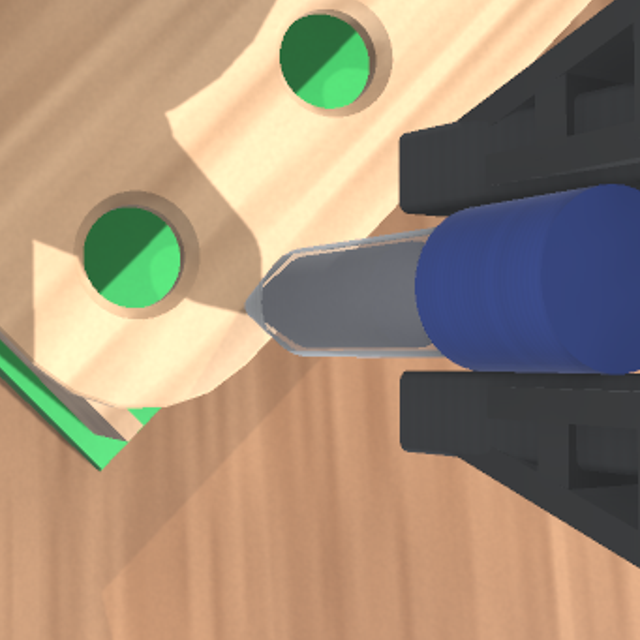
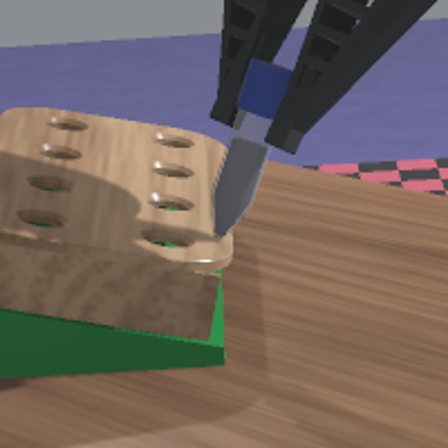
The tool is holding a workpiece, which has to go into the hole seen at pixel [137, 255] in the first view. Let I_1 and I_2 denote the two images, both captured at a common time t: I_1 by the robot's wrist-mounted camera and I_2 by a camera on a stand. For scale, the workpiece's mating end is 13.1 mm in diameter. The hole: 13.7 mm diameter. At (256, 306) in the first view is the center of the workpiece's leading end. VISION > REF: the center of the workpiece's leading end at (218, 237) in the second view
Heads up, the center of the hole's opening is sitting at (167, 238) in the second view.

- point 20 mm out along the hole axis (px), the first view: (182, 234)
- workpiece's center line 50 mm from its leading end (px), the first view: (567, 282)
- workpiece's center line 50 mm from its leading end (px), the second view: (270, 82)
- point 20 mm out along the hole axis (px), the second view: (177, 175)
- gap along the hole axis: 1.0 mm
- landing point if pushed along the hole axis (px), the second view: (217, 240)
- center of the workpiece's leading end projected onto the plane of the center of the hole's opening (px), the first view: (253, 306)

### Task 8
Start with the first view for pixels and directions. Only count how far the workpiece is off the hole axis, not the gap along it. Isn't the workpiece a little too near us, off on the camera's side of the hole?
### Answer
No

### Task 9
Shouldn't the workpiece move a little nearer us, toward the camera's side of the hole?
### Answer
Yes

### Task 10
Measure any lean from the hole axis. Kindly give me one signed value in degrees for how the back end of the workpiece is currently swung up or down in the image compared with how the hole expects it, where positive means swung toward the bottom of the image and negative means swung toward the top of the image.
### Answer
+5°

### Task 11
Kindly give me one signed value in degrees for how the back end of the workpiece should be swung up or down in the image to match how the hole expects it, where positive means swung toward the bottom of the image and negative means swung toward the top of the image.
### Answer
-5°

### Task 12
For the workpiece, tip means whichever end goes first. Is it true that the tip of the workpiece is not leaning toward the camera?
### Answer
No

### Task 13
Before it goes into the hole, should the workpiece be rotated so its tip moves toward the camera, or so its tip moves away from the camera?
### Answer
It should be rotated so its tip moves away from the camera.

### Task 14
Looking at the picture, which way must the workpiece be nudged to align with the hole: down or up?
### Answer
Up

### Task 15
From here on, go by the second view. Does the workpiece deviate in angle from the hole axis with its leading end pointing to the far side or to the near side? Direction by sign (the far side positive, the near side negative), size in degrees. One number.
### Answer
-7

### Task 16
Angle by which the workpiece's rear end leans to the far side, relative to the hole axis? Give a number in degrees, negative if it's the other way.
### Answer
7
